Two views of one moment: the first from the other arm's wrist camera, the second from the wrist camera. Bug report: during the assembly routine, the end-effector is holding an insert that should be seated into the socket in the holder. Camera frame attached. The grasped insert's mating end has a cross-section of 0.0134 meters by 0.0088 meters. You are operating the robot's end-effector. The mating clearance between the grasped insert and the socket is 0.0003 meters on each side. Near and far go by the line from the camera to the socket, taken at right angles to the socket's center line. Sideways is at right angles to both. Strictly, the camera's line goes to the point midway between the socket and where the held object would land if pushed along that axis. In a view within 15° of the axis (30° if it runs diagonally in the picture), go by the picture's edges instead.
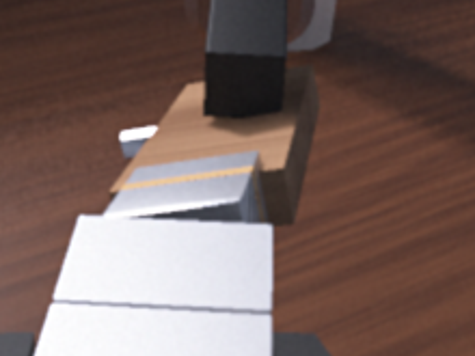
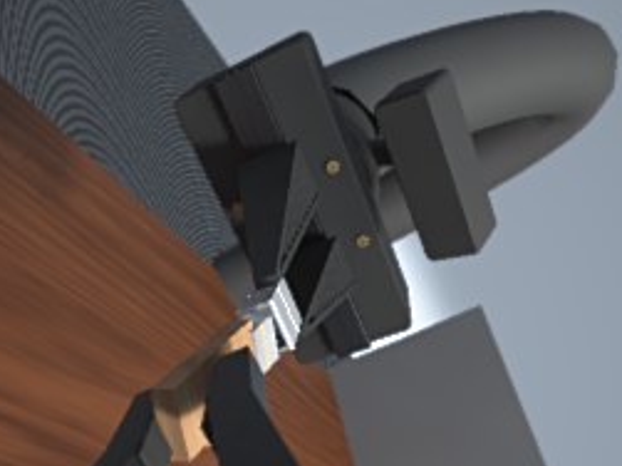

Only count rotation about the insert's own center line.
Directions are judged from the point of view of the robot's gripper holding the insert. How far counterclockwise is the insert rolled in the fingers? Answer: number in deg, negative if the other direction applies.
-17
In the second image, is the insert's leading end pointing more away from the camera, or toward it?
away
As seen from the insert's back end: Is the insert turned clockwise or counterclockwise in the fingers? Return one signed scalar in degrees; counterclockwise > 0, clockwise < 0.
-17
